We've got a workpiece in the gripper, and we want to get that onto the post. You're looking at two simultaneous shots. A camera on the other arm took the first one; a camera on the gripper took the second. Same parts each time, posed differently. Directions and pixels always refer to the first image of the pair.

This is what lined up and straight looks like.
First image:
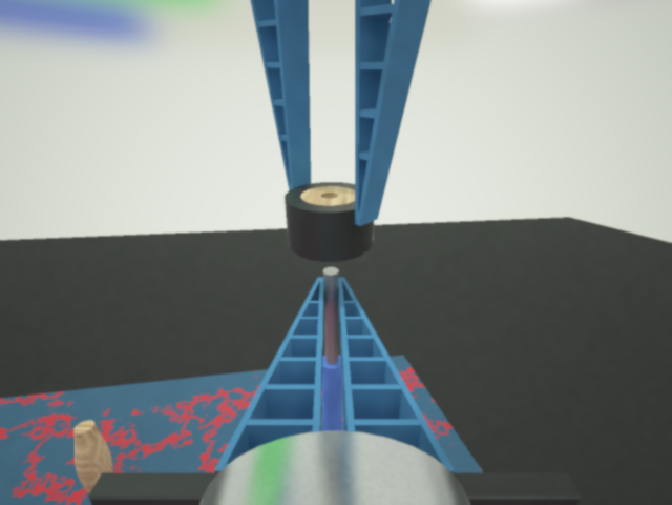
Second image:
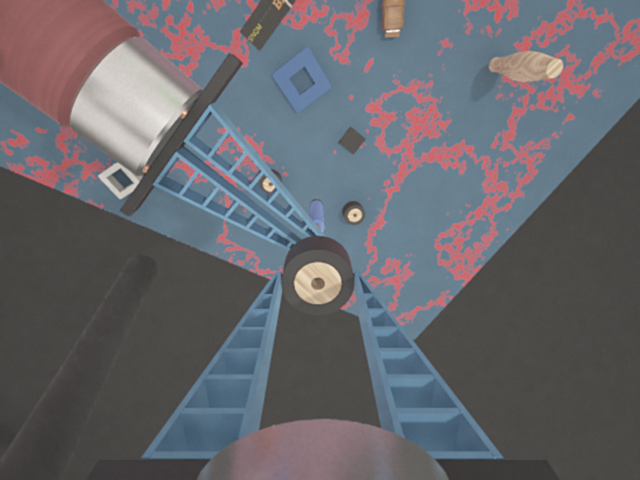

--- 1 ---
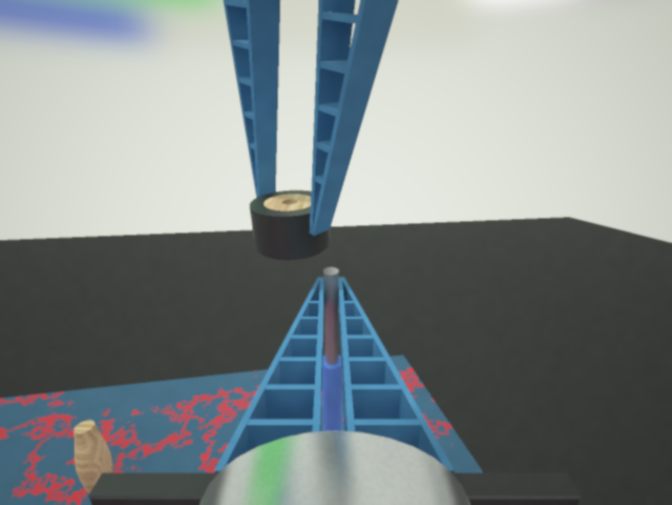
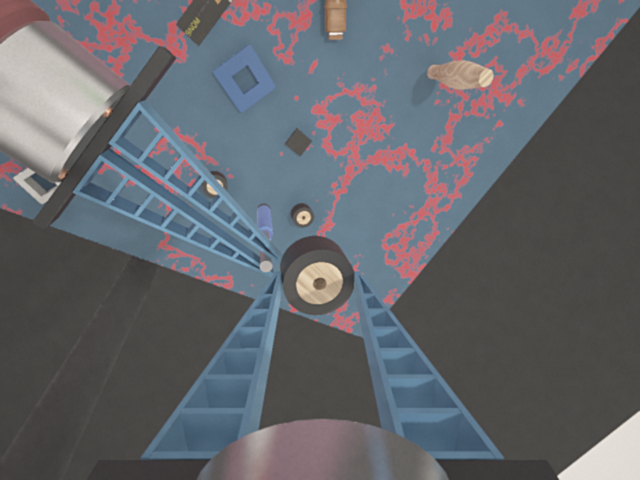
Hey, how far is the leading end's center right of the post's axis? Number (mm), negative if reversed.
-17.1
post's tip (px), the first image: (330, 271)
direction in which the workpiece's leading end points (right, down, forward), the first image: [0.03, 0.88, 0.48]
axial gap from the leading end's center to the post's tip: 5.2 mm

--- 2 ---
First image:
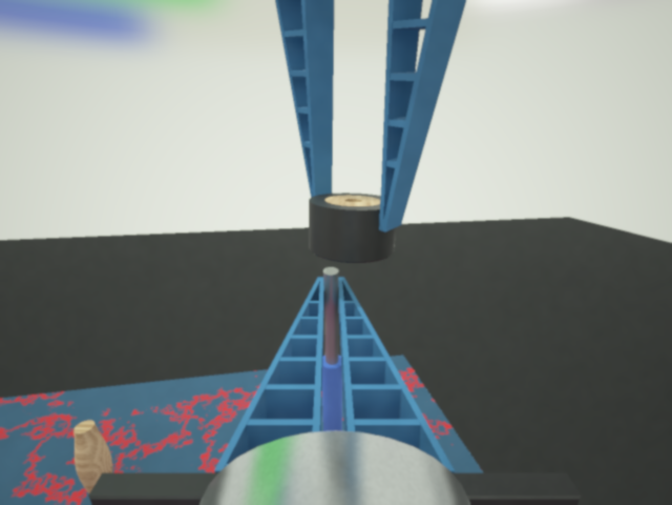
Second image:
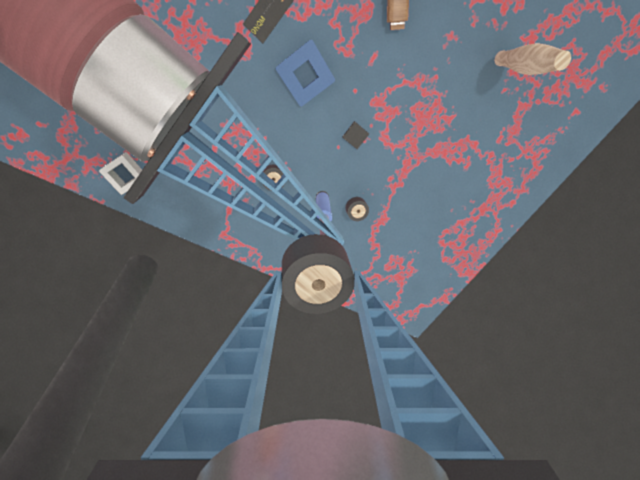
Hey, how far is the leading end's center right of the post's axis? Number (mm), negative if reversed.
8.9
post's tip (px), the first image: (330, 271)
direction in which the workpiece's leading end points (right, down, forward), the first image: [-0.02, 0.93, 0.36]
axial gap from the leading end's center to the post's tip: 11.5 mm
